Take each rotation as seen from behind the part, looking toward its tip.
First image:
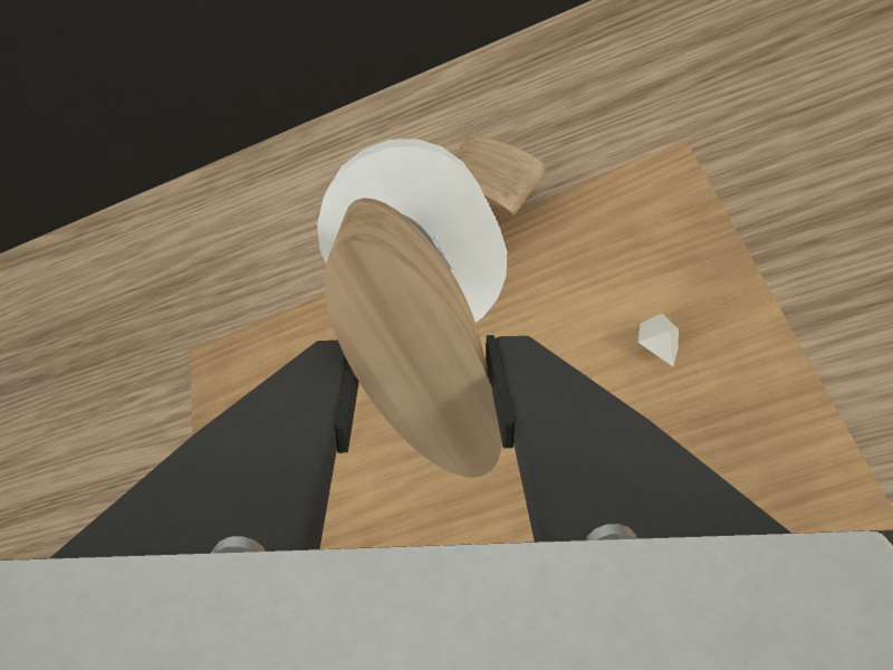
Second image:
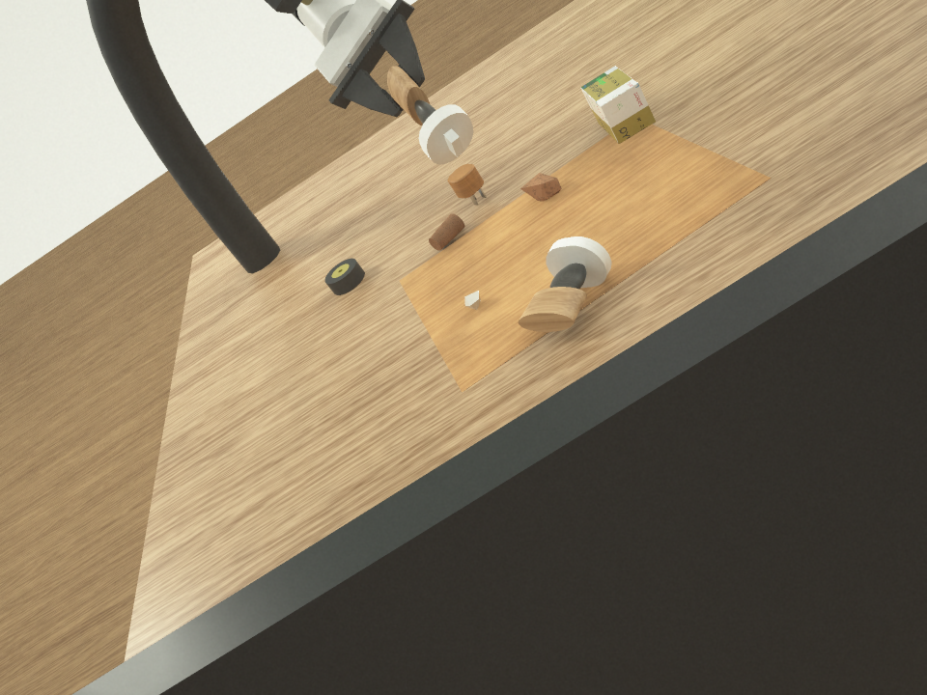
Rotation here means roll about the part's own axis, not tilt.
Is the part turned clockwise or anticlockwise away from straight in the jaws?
anticlockwise
